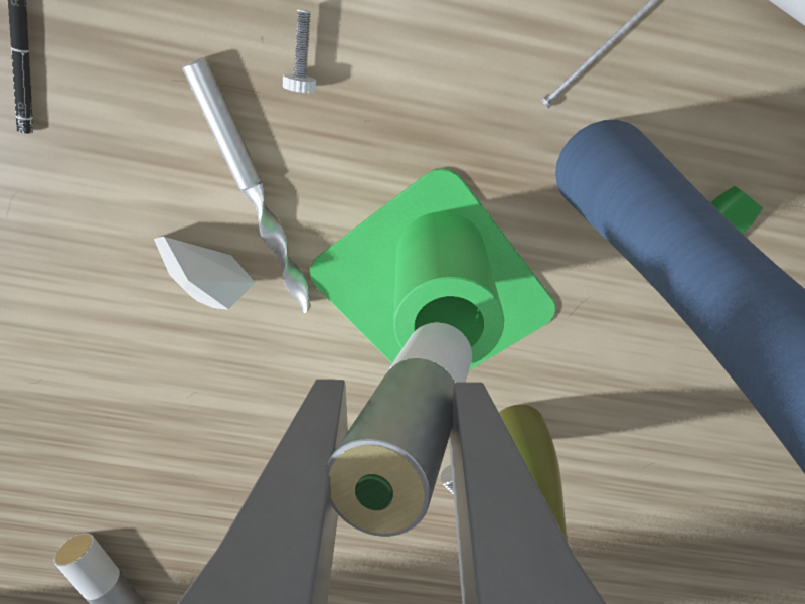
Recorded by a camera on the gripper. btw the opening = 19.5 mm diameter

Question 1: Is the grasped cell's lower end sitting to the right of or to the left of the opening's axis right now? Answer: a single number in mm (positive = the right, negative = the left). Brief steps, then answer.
Tip at (438, 354), opening at (449, 326)
Gap along the axis ≈ 4.6 mm
Pushed straight in, it lands at (438, 344)
Its miss has a component of 12.6 px to the left
Scale that way ≈ 3.58 px/mm
Offset = 12.6 / 3.58 = 3.5 mm
=> -3.5

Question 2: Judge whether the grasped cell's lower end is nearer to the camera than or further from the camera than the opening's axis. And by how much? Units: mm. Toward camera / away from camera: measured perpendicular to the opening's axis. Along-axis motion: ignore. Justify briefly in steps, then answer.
Tip at (438, 354), opening at (449, 326)
Gap along the axis ≈ 4.6 mm
Pushed straight in, it lands at (438, 344)
Its miss has a component of 17.0 px further from the camera
Scale that way ≈ 2.95 px/mm
Offset = 17.0 / 2.95 = 5.8 mm
=> further, 5.8 mm

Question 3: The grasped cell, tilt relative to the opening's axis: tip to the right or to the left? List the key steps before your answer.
Tip at (438, 354)
50 mm back along its center line: (396, 444)
If it were straight, that would be at (450, 503)
The difference has a component of 47.1 px to the left
At about 5.13 px/mm, that's 47.1 / 5.13 = 9.2 mm
Its tail end leans asin(9.2 / 50) = 11° that way, so its tip points to the right
=> right

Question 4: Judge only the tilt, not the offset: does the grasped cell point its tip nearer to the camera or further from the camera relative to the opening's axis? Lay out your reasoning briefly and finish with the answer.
Tip at (438, 354)
50 mm back along its center line: (396, 444)
If it were straight, that would be at (450, 503)
The difference has a component of 51.2 px nearer to the camera
At about 3.6 px/mm, that's 51.2 / 3.6 = 14.2 mm
Its tail end leans asin(14.2 / 50) = 16° that way, so its tip points further from the camera
=> further

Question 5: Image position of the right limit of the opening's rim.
(484, 322)

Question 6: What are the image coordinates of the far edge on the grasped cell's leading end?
(440, 384)

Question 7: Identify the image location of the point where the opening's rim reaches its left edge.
(414, 329)

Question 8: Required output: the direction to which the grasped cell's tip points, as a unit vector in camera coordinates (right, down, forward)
[0.22, -0.26, 0.94]

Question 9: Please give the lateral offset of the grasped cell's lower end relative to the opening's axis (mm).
6.8 mm
